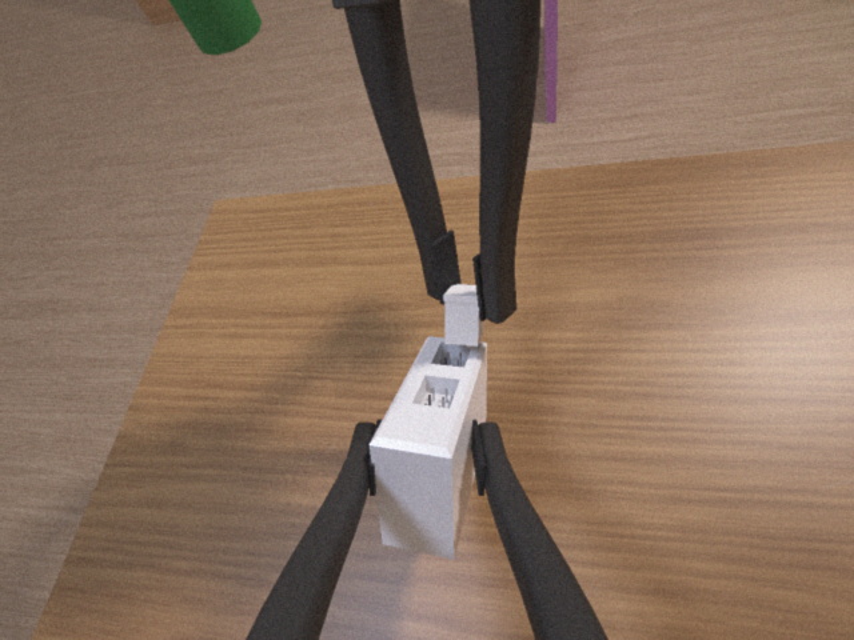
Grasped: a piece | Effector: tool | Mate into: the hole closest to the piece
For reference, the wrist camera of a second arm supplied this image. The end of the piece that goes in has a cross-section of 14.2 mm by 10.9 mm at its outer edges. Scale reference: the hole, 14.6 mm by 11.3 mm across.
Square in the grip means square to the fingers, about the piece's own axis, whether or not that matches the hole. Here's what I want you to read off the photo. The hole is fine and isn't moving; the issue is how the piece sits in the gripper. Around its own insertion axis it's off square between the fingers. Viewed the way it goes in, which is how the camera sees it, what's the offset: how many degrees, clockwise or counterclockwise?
29 degrees counterclockwise

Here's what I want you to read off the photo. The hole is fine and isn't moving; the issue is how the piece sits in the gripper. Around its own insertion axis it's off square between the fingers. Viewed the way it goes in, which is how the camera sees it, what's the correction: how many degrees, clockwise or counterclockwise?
29 degrees clockwise

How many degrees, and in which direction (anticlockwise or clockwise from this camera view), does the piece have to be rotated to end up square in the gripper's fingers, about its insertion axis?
29°, clockwise

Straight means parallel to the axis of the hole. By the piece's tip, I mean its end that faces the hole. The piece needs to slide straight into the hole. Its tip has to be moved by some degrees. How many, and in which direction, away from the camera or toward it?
11 degrees, away from the camera.

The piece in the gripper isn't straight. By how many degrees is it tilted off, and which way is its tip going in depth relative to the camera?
11°, tip toward the camera

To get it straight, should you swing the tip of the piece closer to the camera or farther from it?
farther

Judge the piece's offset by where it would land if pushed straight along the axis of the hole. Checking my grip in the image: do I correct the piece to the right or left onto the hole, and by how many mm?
Left, 4.4 mm

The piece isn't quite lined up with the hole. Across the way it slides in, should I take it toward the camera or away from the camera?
toward

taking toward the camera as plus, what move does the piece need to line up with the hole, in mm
+3.7 mm
